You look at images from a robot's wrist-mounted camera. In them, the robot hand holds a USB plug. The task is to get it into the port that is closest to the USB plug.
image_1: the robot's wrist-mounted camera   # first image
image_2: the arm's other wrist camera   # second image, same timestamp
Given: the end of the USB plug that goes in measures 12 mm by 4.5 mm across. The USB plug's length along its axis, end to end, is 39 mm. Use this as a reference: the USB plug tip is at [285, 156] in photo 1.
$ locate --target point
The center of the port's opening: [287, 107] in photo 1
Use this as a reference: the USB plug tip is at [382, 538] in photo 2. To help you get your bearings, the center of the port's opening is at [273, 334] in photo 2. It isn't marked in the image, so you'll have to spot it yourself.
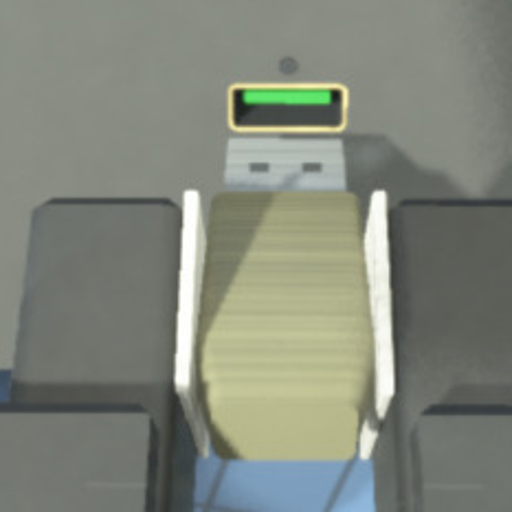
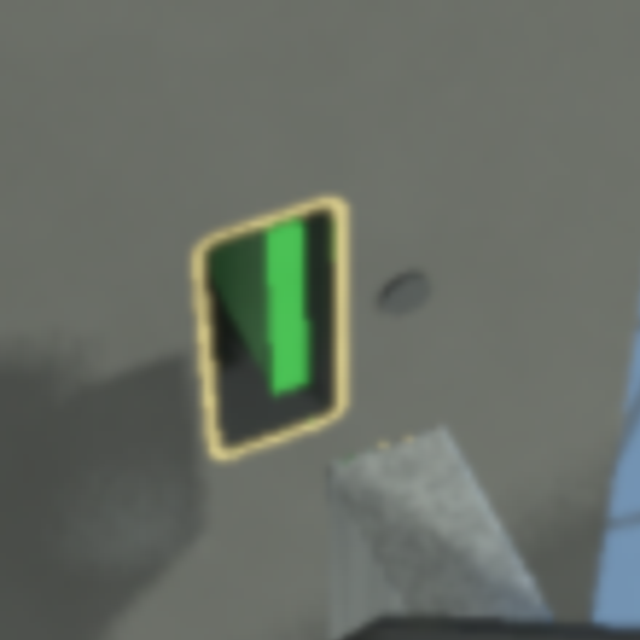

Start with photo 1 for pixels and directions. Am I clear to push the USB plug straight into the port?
Yes. It's lined up and straight, so slide it straight in.
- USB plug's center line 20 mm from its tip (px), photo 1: [285, 275]
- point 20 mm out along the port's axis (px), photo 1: [287, 210]
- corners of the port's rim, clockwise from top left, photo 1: [231, 87], [344, 88], [342, 127], [232, 127]
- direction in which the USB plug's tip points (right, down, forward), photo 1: [0.00, -0.61, 0.79]
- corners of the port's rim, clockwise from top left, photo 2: [200, 244], [335, 200], [338, 412], [218, 454]
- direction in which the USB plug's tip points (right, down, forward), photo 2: [-0.45, -0.83, 0.33]
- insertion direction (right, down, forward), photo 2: [-0.45, -0.83, 0.33]
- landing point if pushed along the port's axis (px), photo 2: [270, 332]
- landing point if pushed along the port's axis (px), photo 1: [286, 108]
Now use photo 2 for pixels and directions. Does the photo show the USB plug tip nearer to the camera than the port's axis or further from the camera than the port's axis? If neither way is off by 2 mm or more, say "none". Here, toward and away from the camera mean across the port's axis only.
none
